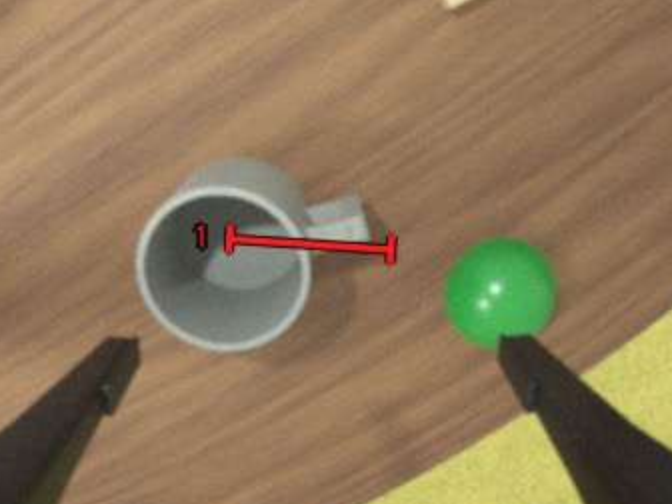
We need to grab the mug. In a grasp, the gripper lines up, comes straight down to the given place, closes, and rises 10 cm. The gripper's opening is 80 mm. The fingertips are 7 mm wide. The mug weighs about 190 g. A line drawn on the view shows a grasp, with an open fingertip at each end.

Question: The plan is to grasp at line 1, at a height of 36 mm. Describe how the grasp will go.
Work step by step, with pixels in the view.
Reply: Open fingertips: (229, 239) and (390, 249)
Way in: clear.
The fingers overlap it by 40 mm from their tips.
Width at the pads: 4 mm
Once gripped, the pads press on it about 5° from head-on.
Weight: about 190 g
Center of mass: (244, 240), 31 mm horizontally from the middle of where it's gripped
The pads can hold that.
Answer: It's held firmly, and lifts cleanly.
